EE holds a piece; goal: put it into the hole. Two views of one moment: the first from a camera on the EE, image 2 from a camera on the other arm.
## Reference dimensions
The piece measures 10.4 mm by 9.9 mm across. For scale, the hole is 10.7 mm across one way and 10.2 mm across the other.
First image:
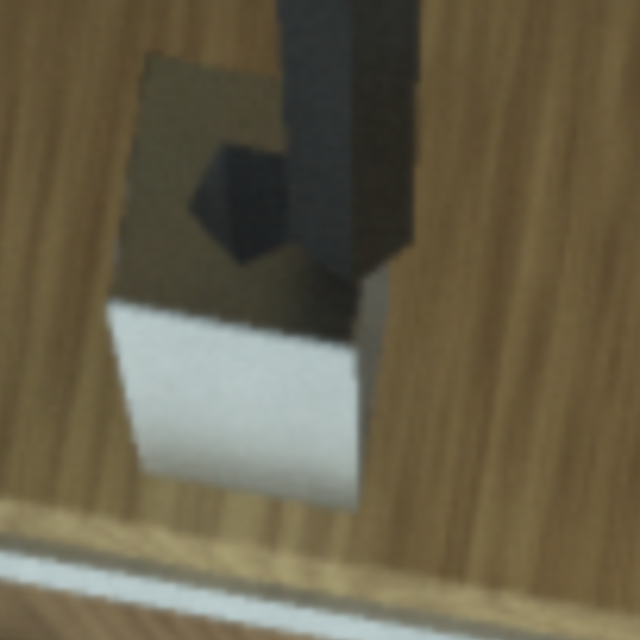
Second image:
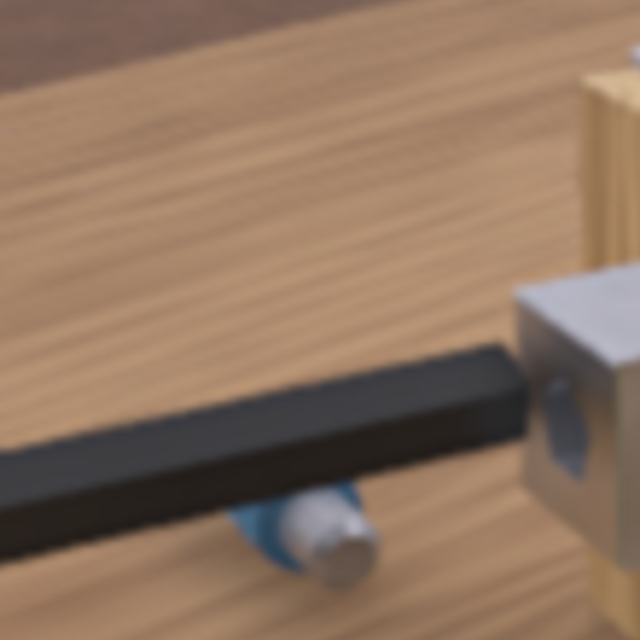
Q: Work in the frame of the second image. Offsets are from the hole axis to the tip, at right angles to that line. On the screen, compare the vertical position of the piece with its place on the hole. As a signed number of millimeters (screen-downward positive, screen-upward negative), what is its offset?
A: -4.9 mm

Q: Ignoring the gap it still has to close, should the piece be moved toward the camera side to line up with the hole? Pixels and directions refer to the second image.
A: Yes

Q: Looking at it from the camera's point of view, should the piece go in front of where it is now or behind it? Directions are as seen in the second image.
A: front

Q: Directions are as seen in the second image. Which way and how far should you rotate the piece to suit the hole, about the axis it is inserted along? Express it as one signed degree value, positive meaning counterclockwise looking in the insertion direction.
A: -10°

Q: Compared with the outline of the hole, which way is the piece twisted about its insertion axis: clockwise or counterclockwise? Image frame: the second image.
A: It's twisted counterclockwise.

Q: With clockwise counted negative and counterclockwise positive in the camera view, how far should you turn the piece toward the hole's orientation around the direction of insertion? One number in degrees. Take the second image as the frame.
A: -10°
